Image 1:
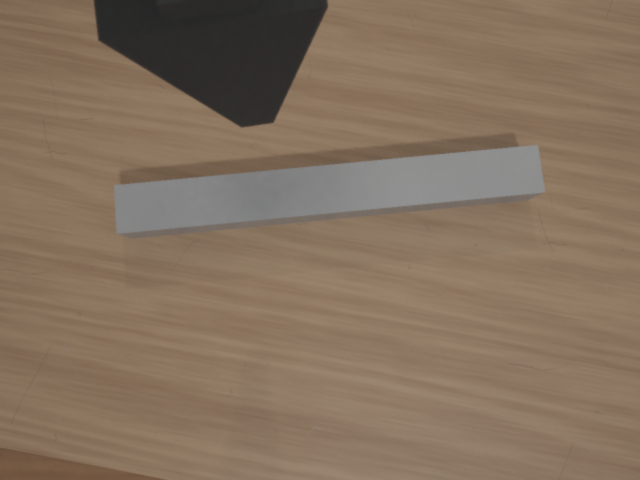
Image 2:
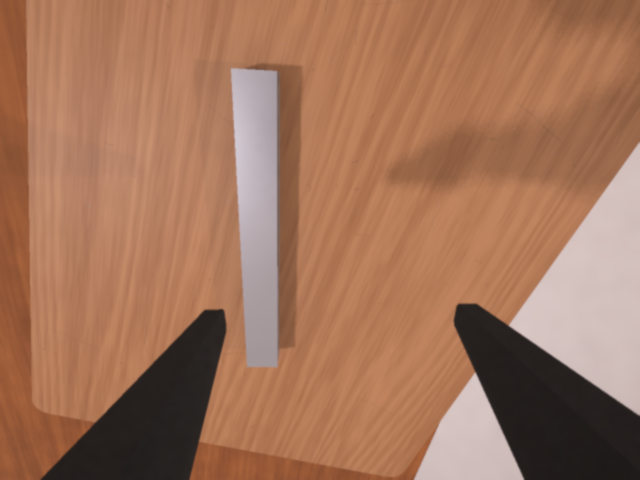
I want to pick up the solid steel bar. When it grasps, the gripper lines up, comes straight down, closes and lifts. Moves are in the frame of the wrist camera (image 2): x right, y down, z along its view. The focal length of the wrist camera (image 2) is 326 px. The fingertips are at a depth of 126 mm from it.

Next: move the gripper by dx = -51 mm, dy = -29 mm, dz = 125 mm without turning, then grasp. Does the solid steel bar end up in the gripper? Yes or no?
Yes
